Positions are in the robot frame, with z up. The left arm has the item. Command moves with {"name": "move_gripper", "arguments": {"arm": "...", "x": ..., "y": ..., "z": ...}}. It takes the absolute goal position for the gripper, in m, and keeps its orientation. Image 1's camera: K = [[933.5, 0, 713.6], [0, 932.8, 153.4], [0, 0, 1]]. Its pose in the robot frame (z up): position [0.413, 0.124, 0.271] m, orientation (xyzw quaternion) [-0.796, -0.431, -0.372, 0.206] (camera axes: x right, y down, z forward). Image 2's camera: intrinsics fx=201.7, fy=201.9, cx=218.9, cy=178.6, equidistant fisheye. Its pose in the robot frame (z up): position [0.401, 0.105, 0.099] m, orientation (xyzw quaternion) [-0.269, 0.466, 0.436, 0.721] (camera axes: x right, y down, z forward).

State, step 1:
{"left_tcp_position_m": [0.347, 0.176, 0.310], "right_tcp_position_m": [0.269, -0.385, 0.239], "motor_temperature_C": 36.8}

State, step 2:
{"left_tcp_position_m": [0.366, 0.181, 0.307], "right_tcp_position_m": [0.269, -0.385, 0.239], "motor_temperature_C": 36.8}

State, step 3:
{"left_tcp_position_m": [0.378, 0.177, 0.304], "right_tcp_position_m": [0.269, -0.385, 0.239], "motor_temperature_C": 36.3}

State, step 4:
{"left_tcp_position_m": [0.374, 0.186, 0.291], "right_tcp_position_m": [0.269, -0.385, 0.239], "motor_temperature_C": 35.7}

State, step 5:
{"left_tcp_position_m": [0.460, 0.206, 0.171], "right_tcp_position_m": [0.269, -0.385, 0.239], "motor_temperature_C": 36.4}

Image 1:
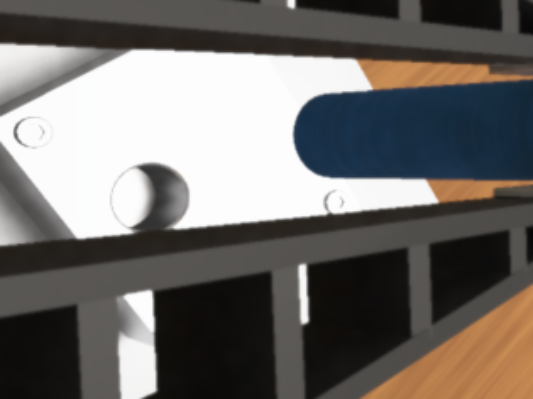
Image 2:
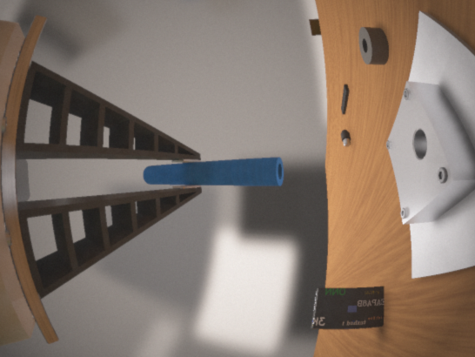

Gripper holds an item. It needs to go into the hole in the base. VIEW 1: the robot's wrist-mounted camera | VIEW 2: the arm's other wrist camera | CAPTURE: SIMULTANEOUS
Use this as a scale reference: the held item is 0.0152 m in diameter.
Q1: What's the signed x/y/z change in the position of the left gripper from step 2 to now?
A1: [0.094, 0.025, -0.136]
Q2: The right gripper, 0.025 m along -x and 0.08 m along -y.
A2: {"name": "move_gripper", "arguments": {"arm": "right", "x": 0.244, "y": -0.465, "z": 0.239}}
